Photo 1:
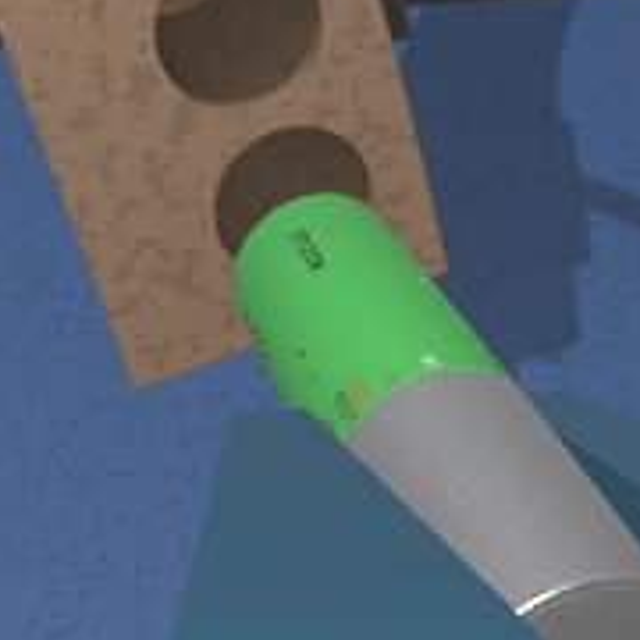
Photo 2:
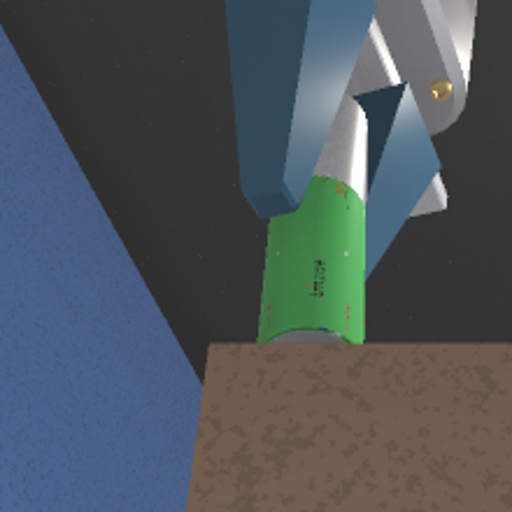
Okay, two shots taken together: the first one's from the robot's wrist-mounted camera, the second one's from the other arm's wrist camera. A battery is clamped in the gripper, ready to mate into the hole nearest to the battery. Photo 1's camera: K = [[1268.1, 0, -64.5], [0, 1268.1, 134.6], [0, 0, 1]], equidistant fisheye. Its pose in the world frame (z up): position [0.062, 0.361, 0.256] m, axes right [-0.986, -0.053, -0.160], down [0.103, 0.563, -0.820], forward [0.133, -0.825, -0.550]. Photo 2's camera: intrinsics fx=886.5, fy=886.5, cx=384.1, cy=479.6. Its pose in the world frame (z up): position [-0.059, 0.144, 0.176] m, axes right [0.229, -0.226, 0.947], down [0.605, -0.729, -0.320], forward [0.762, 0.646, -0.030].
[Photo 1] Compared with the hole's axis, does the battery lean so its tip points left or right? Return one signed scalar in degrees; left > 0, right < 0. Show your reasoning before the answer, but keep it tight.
Tip at x=314, y=271
50 mm back along its center line: x=490, y=553
If it were straight, that would be at x=490, y=553
The difference has a component of 0.0 px left
At about 12.0 px/mm, that's 0.0 / 12.0 = 0.0 mm
Its tail end leans asin(0.0 / 50) = 0° that way
So: 0
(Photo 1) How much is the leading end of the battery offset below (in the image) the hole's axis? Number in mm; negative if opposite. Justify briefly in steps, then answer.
Tip at x=314, y=271, hole at x=294, y=204
Gap along the axis ≈ 10.7 mm
Pushed straight in, it lands at x=288, y=232
Its miss has a component of 27.6 px down in the image
Scale that way ≈ 8.14 px/mm
Offset = 27.6 / 8.14 = 3.4 mm
So: +3.4
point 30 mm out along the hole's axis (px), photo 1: x=378, y=325
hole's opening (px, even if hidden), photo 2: x=324, y=408
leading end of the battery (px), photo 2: x=309, y=363
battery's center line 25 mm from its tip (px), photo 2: x=315, y=260
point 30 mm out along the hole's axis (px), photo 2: x=330, y=276
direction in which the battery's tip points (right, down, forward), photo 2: [0.00, 0.84, -0.54]
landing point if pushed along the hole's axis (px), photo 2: x=306, y=414
